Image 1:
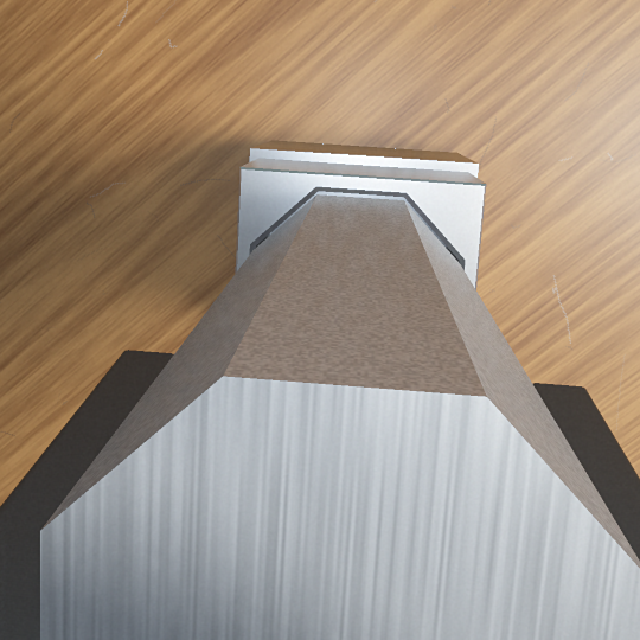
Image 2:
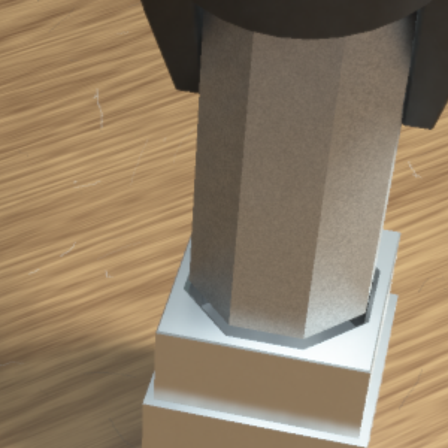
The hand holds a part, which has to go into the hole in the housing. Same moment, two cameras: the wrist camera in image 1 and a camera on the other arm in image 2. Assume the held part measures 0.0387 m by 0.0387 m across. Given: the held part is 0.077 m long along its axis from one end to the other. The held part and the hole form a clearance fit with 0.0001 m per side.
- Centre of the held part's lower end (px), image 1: (353, 299)
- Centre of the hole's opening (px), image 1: (354, 295)
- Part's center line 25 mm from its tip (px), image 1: (350, 351)
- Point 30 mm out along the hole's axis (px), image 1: (349, 358)
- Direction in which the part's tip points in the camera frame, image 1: [0.04, -0.13, 0.99]
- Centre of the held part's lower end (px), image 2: (283, 272)
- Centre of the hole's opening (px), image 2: (282, 279)
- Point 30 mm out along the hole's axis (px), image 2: (294, 170)
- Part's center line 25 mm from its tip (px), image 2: (294, 181)
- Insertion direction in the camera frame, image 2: [-0.01, 0.66, 0.75]
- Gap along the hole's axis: 2.2 mm
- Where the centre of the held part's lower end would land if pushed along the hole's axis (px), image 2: (282, 279)
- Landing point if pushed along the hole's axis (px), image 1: (353, 295)
